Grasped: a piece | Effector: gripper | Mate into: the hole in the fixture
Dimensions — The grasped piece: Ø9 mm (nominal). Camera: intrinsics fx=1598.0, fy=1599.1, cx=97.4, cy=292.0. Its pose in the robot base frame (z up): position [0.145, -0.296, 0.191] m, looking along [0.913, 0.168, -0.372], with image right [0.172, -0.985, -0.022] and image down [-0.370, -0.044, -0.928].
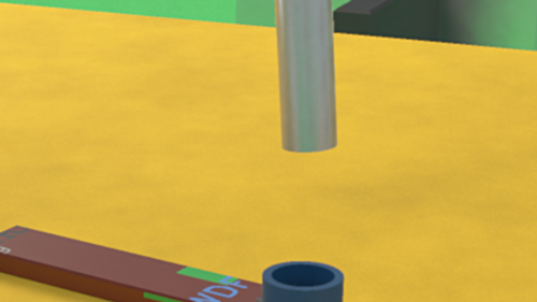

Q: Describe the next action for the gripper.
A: Tilt the piece's rear end 4° right and 3° closer to the camera, pivoting on its tip. Shift the piece 14 mm closer to the camera. Then push it straight in.

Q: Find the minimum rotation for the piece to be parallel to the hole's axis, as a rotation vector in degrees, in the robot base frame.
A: [4, -3, 0]

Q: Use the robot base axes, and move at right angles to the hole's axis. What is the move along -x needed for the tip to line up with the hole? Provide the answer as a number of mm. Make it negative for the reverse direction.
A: 14

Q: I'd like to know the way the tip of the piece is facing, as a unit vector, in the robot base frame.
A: [-0.05, -0.07, -1.00]
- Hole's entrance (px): (302, 275)
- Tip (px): (309, 145)
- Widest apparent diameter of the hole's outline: 64 px
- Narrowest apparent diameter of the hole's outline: 23 px
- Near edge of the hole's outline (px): (302, 287)
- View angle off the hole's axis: 69°
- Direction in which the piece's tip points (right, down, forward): [0.08, 0.95, 0.31]
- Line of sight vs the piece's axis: 76°
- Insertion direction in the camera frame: [0.02, 0.93, 0.37]
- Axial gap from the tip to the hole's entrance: 17 mm
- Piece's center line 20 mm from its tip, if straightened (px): (313, 22)
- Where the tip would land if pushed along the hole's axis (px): (306, 244)
